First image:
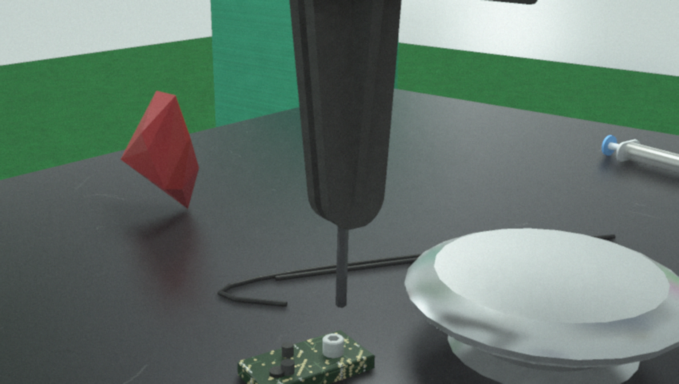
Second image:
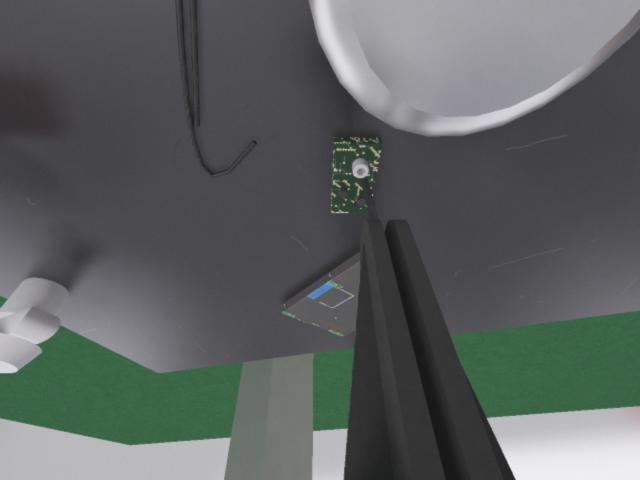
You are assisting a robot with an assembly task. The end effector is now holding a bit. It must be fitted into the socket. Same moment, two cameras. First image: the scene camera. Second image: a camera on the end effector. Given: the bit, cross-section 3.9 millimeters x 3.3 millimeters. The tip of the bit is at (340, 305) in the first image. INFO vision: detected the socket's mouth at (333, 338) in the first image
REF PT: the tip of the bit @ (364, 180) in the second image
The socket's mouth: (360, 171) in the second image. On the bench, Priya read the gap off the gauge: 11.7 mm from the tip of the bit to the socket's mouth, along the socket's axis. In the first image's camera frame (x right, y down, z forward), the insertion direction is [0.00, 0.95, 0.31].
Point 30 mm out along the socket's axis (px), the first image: (333, 259)
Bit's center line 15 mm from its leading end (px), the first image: (342, 266)
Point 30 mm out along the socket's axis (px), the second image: (368, 214)
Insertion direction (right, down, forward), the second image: [-0.02, -0.73, 0.68]
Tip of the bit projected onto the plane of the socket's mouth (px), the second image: (361, 165)
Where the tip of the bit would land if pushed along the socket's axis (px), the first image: (340, 335)

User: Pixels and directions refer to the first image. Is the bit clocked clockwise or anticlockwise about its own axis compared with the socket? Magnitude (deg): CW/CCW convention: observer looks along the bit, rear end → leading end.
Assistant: Can't tell exactly from this view: somewhere between 34° clockwise and 2° clockwise. I'd look again from closer, or from another side.

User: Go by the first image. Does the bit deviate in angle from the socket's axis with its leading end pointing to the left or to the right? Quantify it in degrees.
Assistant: 1° left

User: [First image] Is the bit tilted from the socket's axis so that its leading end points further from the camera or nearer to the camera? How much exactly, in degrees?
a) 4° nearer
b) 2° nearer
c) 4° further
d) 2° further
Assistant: d

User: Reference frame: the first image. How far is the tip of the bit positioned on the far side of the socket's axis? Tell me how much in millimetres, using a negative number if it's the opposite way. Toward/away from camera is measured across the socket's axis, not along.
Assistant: 2

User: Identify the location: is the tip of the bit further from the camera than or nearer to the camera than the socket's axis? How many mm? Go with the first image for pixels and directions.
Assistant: 2 mm further
